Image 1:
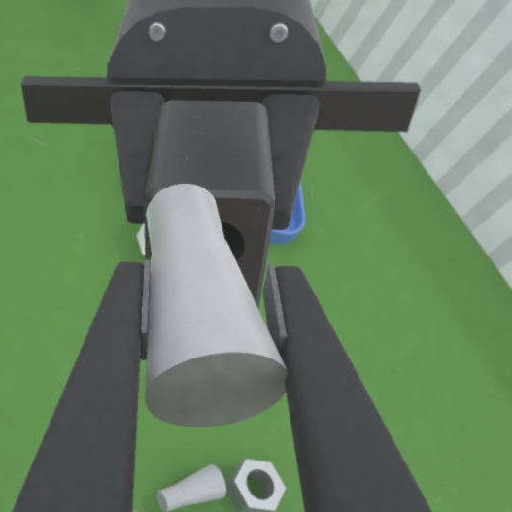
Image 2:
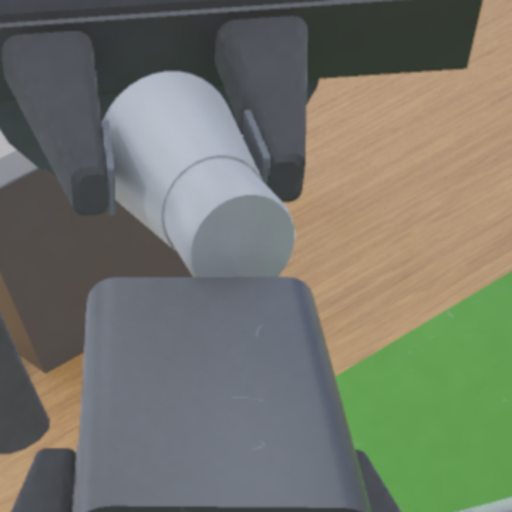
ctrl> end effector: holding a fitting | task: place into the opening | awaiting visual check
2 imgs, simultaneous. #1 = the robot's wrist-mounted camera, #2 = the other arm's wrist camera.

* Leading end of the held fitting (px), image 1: (180, 209)
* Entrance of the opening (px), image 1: (212, 246)
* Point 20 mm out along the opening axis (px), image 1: (209, 312)
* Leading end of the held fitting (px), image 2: (242, 247)
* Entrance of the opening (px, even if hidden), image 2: (183, 367)
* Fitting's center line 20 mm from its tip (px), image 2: (200, 192)
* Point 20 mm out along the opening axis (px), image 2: (177, 284)
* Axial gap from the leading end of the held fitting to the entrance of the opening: 6 mm
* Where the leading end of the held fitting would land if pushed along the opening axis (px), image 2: (247, 272)
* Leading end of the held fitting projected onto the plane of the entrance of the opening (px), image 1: (182, 192)
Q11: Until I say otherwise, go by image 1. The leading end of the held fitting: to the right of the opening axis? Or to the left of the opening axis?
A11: Left
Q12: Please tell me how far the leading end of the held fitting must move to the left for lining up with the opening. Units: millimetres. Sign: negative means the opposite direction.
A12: -7
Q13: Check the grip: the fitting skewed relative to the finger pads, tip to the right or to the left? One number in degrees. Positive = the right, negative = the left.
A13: -8
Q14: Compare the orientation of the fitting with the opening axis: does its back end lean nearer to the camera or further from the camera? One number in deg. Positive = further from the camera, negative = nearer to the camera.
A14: 7
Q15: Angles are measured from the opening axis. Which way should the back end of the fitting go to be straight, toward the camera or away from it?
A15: Toward the camera, by 7°.
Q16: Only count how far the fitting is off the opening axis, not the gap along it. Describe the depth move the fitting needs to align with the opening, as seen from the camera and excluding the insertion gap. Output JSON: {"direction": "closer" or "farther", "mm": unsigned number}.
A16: {"direction": "farther", "mm": 14}
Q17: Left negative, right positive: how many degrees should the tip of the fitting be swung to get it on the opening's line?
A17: 11°
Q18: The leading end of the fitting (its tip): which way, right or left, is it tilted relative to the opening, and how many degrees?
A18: Left, 11°
